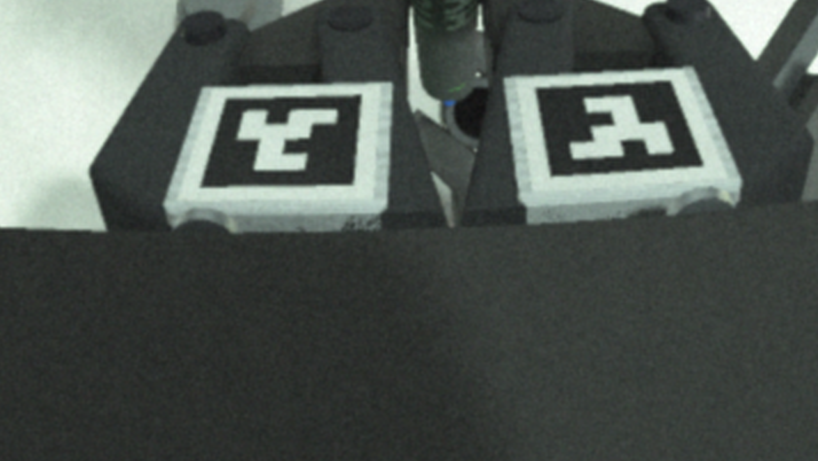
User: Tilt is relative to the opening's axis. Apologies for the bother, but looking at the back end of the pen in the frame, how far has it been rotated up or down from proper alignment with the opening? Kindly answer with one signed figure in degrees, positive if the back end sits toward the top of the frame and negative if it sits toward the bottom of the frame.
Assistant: +16.3°
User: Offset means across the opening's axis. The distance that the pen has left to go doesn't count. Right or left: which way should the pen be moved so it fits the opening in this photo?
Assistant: right
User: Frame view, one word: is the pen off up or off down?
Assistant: up
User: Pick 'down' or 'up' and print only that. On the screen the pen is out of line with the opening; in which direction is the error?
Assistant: up
